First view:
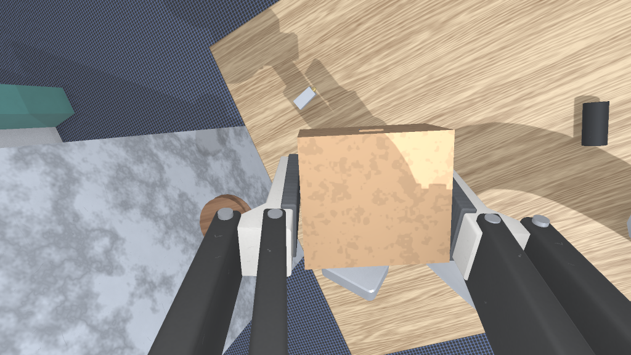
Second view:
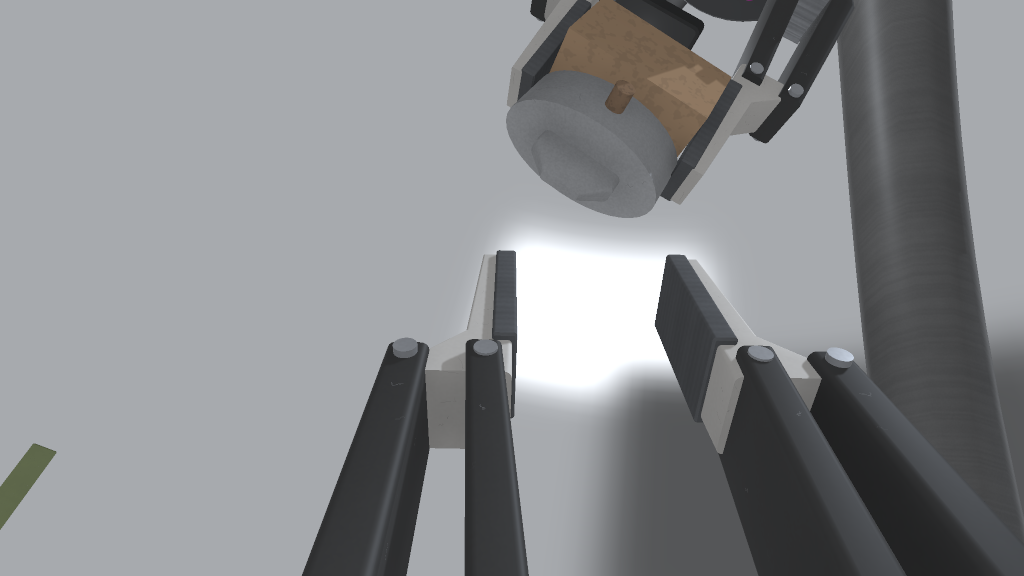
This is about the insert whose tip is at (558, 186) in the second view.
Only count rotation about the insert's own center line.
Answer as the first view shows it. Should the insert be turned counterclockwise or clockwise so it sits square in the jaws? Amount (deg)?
Clockwise, 4°
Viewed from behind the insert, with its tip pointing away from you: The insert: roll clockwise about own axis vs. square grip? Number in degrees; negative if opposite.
-4
